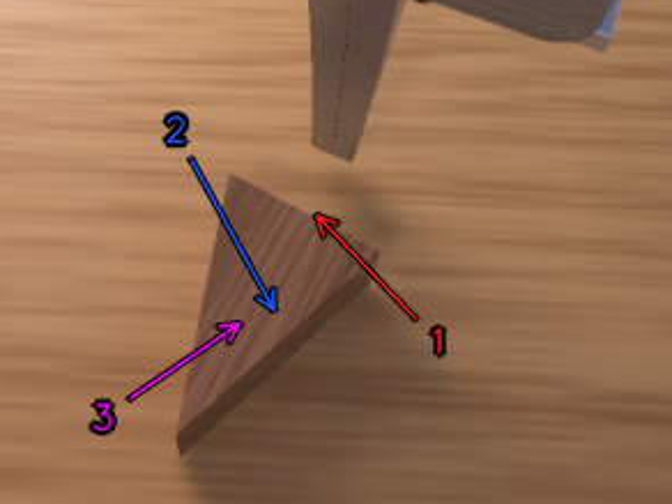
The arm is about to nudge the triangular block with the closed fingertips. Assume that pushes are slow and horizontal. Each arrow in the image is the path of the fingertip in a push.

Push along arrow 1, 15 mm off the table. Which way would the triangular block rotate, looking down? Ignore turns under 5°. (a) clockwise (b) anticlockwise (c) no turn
b
